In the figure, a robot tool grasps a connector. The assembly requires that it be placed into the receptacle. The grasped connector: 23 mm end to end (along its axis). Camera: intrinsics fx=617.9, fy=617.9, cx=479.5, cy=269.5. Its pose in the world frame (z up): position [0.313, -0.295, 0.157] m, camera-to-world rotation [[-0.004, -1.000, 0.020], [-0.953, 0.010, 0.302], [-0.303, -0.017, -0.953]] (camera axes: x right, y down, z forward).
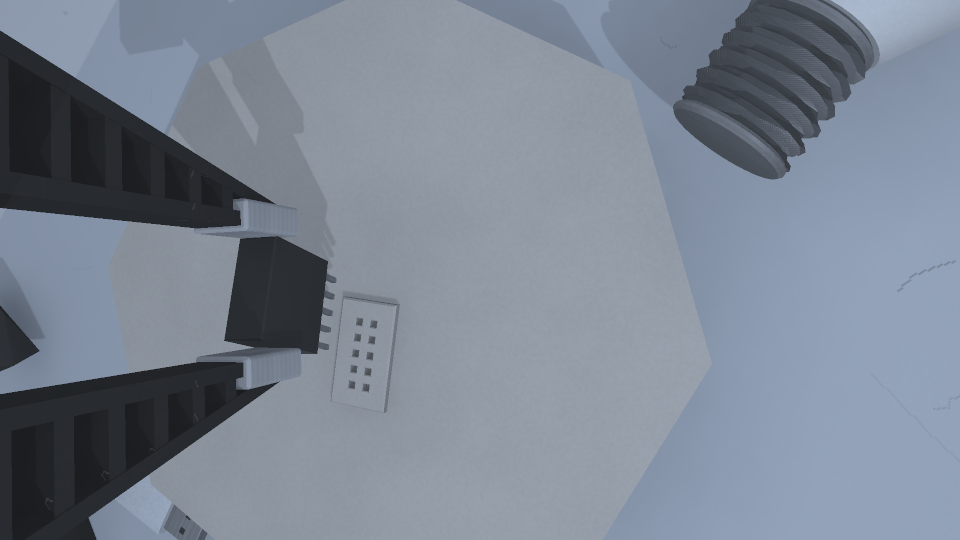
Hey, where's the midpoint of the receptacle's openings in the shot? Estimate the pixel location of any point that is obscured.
[362, 354]
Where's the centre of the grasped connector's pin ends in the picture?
[323, 313]
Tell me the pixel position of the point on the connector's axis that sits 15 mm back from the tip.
[278, 297]
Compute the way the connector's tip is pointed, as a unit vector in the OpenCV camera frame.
[0.32, 0.26, 0.91]
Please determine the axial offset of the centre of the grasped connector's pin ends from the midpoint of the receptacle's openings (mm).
8.8
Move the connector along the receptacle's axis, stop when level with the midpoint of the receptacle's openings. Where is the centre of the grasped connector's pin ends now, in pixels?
[345, 311]
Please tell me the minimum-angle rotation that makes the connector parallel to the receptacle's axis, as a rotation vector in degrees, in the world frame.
[2, -14, 0]
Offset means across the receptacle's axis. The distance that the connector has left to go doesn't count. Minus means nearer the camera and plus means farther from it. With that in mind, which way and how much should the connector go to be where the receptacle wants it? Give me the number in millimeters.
-2.7 mm
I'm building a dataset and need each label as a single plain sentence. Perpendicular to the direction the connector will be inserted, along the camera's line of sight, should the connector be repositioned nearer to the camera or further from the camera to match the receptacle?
It should be repositioned nearer to the camera.
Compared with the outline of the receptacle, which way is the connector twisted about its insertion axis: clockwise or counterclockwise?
It's twisted counterclockwise.
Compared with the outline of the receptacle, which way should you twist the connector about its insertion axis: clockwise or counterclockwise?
Twist it clockwise.
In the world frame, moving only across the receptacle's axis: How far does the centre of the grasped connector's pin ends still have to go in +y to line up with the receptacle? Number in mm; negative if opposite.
-4.2
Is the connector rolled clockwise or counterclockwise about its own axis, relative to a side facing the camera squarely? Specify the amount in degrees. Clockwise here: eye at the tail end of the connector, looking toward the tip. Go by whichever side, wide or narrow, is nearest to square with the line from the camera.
18° counterclockwise
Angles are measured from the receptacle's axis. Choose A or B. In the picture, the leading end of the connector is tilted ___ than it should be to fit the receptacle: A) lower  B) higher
A
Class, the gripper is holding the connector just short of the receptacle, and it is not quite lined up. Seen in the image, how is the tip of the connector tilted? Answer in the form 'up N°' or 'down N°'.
down 14°
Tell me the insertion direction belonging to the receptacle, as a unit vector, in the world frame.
[0.00, 0.00, -1.00]
